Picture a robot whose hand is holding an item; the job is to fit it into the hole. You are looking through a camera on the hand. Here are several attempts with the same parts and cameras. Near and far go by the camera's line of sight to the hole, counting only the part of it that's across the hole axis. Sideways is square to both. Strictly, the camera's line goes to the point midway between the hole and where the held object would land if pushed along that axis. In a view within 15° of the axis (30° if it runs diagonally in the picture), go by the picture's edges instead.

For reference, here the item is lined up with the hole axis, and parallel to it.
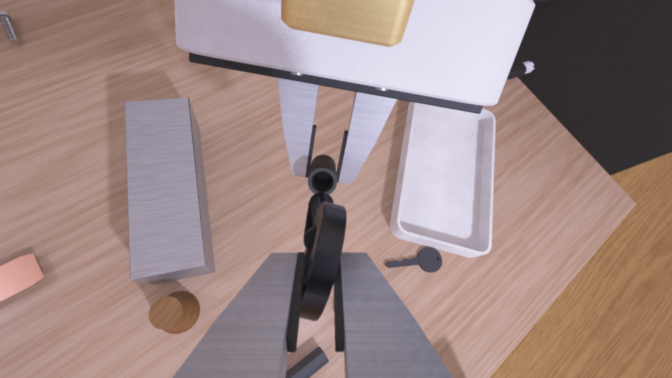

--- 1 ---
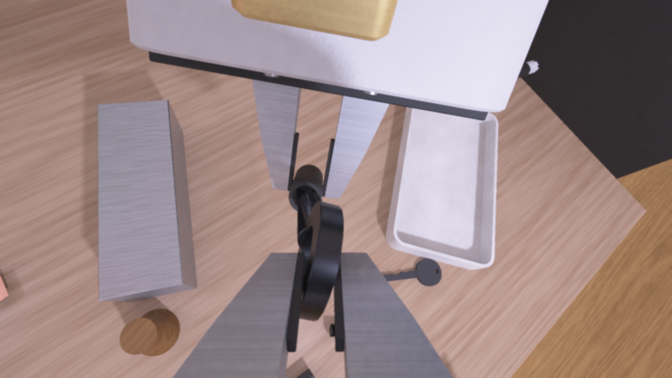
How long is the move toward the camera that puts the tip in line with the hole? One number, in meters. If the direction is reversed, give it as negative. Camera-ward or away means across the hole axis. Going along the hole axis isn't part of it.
-0.0013
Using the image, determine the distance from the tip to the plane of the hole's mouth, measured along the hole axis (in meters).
0.0083 m

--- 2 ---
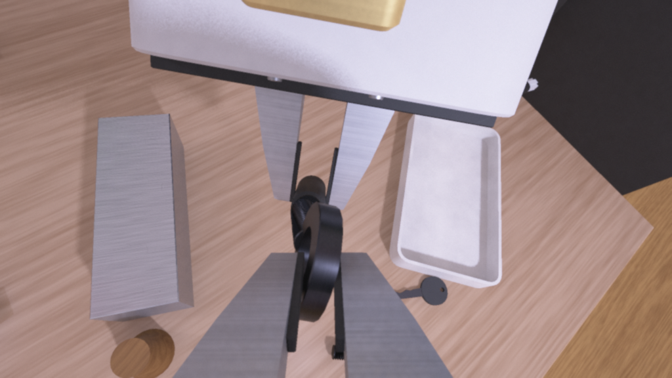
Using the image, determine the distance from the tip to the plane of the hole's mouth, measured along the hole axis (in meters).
0.0027 m

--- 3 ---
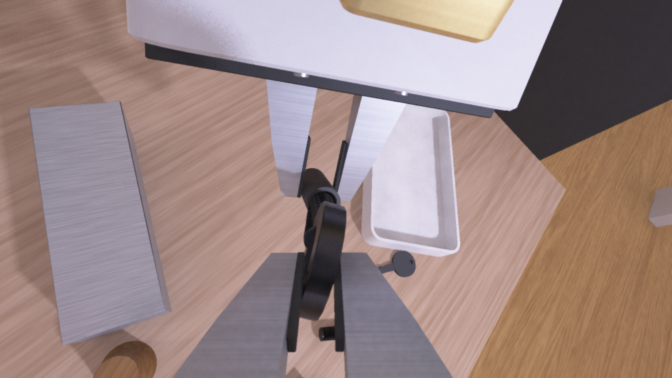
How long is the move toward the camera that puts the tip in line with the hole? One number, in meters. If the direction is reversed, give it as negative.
-0.0012
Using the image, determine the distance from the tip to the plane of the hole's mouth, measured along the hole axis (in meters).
0.0011 m

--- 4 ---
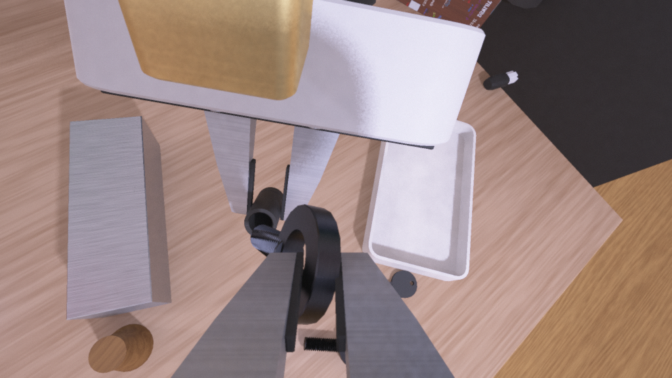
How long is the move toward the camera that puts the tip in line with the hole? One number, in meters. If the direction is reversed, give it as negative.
-0.0020
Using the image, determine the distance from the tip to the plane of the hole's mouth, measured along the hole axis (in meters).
0.0135 m
